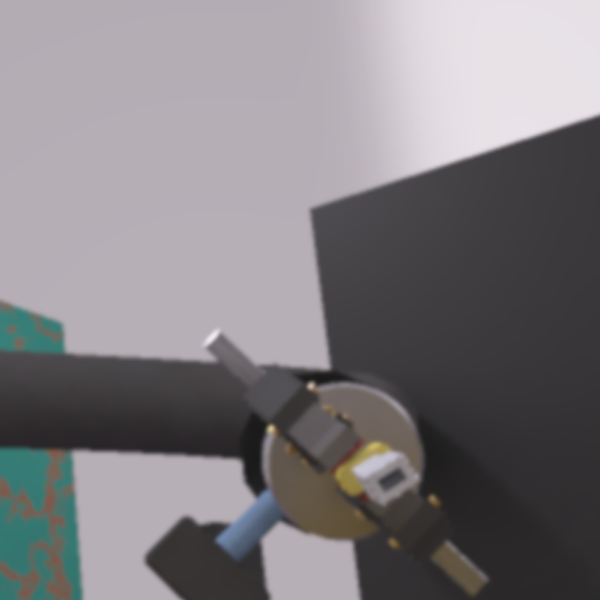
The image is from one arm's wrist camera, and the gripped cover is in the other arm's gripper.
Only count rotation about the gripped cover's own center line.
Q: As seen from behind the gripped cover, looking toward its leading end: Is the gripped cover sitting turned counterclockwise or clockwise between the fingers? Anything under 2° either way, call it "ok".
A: counterclockwise
